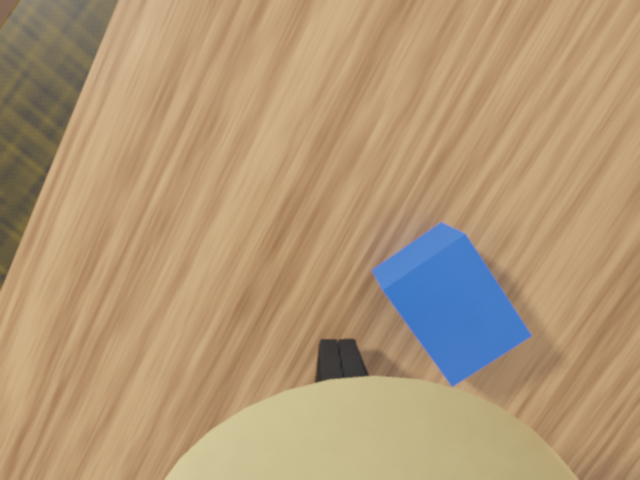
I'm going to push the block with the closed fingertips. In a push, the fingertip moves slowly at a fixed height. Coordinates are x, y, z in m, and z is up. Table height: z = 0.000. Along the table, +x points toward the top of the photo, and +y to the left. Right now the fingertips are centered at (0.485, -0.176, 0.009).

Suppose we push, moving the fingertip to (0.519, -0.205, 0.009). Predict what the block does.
It slides, and turns clockwise by about 40° (seen from above).
